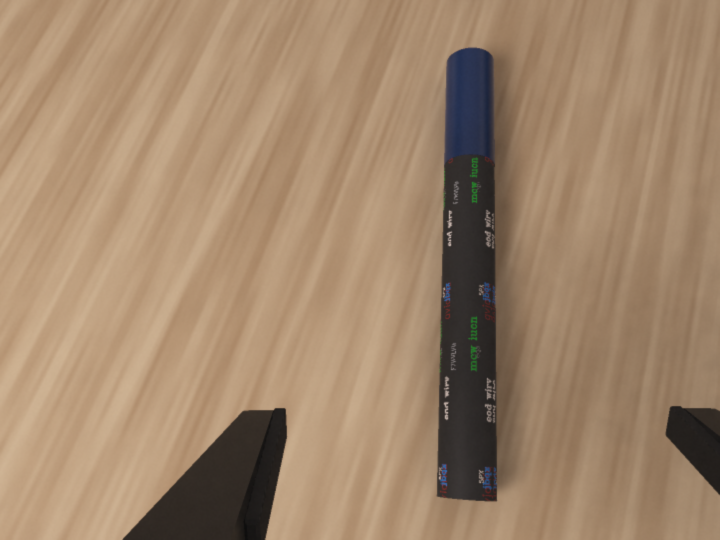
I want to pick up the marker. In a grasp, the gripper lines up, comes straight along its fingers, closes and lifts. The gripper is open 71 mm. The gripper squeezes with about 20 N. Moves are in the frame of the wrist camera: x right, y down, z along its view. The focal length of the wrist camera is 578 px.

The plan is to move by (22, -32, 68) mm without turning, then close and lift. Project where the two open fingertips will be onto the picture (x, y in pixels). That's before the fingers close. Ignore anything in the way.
(385, 256) and (618, 255)

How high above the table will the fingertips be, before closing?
9 mm

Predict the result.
It's held firmly, and lifts cleanly.

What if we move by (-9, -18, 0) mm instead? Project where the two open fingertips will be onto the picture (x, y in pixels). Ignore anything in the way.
(237, 327) and (616, 325)
